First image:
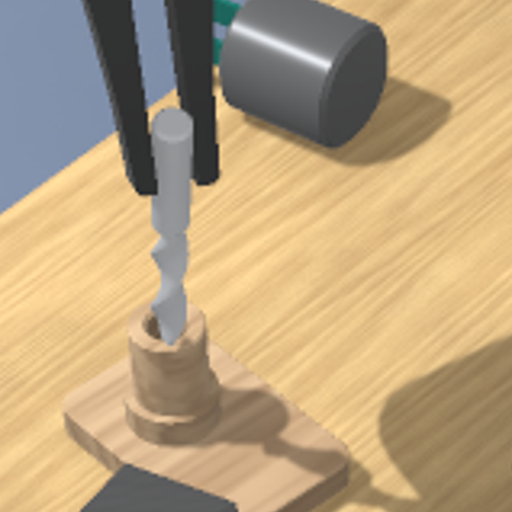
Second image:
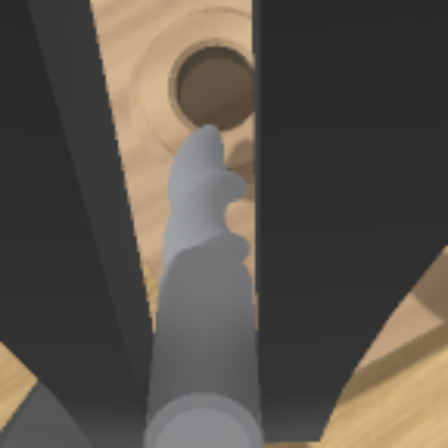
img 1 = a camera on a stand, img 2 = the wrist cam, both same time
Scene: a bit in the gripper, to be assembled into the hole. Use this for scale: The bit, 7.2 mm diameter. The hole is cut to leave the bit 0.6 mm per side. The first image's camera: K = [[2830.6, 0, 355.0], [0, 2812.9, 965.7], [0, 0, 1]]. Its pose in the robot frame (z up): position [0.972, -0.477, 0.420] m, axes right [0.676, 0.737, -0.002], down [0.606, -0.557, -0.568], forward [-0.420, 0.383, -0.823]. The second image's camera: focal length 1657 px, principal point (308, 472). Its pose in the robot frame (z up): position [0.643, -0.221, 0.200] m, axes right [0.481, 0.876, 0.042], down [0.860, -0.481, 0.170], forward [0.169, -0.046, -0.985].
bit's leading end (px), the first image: (168, 330)
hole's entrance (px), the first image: (166, 323)
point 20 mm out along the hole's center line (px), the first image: (161, 245)
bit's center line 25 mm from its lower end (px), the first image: (169, 258)
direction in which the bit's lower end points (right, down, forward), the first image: [-0.07, 0.33, 0.94]
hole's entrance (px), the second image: (217, 88)
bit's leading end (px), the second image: (207, 160)
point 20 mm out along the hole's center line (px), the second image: (214, 75)
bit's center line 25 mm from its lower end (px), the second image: (206, 239)
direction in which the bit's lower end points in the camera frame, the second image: [-0.05, -0.43, 0.90]
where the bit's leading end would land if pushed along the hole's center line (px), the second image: (208, 161)
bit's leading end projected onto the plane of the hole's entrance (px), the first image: (169, 348)
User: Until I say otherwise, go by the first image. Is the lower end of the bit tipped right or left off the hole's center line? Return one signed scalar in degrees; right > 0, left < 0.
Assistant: -3
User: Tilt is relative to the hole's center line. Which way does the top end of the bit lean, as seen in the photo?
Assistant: Right
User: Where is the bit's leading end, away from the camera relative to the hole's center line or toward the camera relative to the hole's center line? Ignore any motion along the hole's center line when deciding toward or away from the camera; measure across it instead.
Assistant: toward
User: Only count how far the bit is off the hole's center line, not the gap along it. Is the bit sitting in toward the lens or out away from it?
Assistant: in
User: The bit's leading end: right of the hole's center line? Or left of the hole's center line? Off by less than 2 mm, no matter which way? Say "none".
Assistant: none
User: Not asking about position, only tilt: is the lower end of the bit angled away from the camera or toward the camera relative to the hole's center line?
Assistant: away
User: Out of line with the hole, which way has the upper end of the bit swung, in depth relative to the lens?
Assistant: Toward the lens
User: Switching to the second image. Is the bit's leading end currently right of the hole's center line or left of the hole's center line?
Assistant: left
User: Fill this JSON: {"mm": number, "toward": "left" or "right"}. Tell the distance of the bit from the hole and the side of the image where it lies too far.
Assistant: {"mm": 0.9, "toward": "left"}
